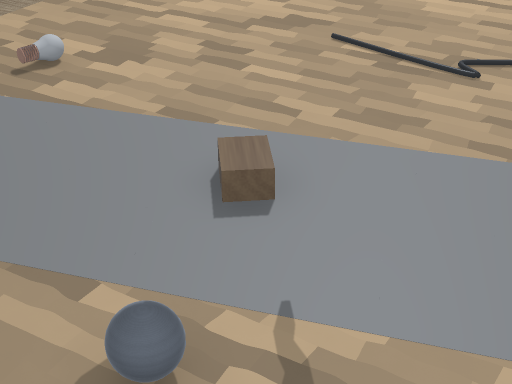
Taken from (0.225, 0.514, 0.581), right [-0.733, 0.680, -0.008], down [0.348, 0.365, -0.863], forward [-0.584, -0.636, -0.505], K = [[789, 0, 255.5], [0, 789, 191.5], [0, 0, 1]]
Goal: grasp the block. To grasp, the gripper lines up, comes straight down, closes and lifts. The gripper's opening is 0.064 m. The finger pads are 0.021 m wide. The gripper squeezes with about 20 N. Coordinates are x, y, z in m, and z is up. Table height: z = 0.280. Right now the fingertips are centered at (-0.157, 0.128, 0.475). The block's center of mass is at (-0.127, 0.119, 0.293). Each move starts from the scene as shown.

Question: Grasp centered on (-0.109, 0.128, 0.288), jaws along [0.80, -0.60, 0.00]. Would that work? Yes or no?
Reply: Yes

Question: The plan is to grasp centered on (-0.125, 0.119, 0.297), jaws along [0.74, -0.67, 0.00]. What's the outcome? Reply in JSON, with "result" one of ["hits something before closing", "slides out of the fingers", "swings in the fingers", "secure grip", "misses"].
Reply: {"result": "secure grip"}
